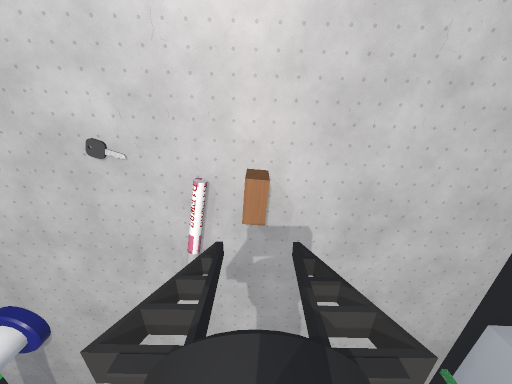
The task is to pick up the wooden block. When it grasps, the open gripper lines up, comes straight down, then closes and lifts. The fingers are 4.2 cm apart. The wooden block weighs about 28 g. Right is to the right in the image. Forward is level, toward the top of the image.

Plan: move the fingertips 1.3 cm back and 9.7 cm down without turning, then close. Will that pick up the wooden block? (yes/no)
yes

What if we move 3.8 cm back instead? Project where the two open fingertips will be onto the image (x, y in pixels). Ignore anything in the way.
(226, 293) and (288, 294)

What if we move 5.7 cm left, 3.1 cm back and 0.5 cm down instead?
(145, 279) and (205, 280)

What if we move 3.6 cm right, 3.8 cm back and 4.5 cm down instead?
(274, 251) and (322, 252)

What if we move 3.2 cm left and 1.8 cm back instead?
(175, 270) and (240, 271)

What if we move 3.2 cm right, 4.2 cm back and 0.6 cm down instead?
(273, 291) and (332, 292)

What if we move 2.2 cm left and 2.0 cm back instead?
(191, 273) and (256, 274)

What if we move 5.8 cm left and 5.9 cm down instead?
(169, 204) and (216, 205)

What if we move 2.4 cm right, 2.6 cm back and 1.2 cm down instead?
(262, 267) and (322, 268)
